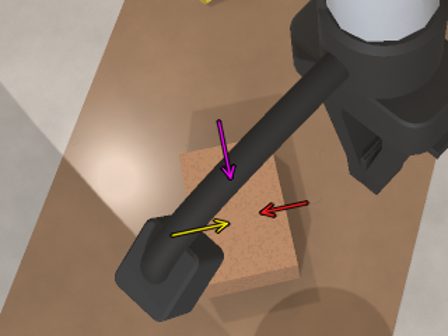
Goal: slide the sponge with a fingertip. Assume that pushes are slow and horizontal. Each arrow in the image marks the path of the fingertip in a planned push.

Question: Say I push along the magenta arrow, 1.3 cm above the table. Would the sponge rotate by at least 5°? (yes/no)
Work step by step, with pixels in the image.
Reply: The push goes from (218, 121) to (230, 177).
In the image, it goes mostly down.
The center of mass is at (239, 215).
The push's line passes through the center of mass.
Pushing down, through the center of mass, slides it with almost no turn.
Answer: no
